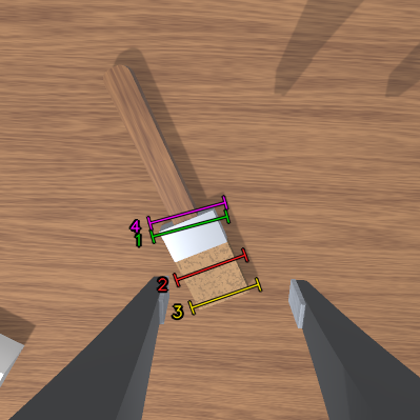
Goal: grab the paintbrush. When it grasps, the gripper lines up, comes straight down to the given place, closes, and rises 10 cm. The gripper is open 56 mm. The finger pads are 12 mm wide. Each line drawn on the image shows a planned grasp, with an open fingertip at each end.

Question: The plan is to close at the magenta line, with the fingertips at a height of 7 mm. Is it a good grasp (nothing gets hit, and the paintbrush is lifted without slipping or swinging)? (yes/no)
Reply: yes
